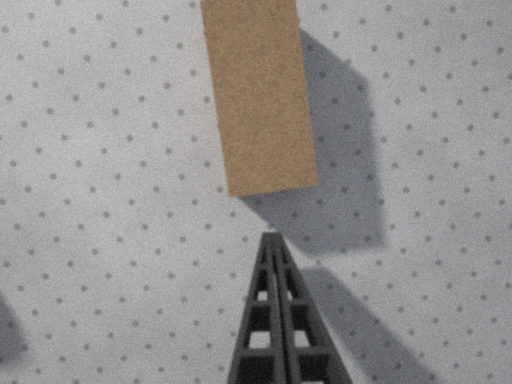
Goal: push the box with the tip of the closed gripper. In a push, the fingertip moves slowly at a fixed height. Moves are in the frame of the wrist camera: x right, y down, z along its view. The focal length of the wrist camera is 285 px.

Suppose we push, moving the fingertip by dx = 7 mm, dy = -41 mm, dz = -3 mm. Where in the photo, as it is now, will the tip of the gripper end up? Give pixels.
[287, 155]

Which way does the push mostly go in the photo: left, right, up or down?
up

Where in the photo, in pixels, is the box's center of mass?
[259, 101]

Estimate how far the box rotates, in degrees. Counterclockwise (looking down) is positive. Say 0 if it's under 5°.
8

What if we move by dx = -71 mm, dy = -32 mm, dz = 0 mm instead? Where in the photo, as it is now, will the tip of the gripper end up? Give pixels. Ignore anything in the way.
[122, 175]

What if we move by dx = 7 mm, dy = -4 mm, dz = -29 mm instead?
[293, 244]

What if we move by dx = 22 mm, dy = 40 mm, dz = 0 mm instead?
[317, 324]
